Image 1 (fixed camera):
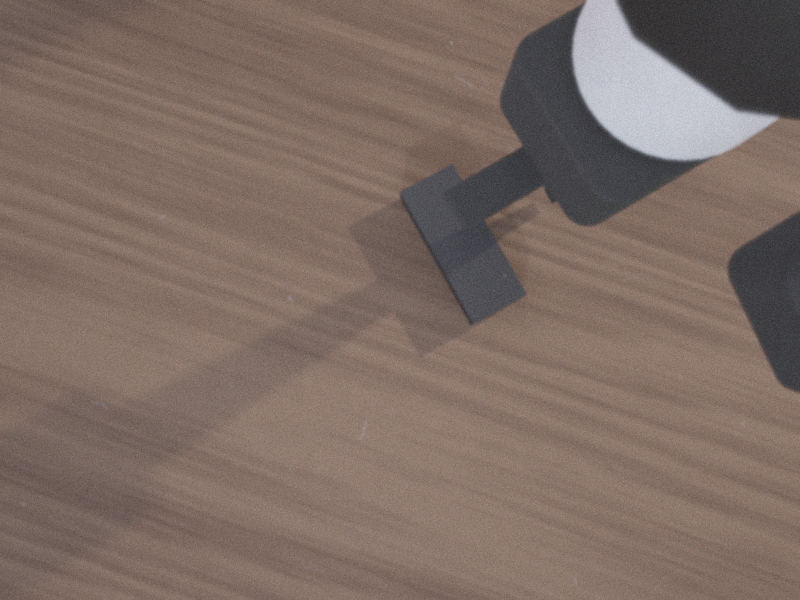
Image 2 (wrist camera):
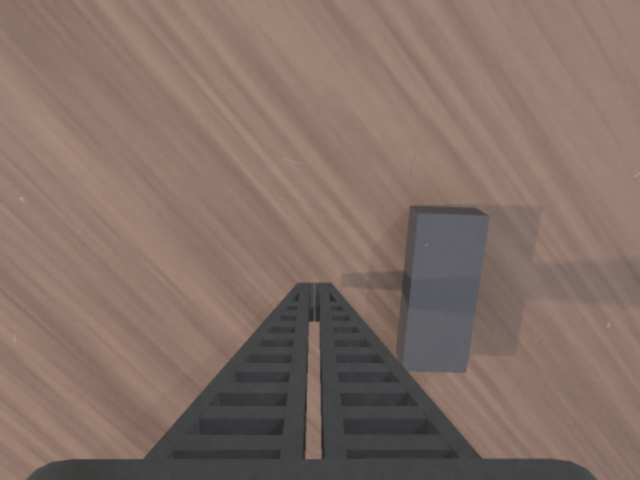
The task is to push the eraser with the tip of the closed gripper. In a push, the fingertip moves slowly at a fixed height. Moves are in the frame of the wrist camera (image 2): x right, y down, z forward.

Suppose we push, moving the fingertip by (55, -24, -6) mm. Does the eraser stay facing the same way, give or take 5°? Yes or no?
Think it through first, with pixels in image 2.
The push goes from (314, 289) to (473, 220).
In image 2, it goes mostly right.
The center of mass is at (438, 290).
The push's line passes above the center of mass.
Pushing right, above the center of mass, turns it clockwise.
Answer: No
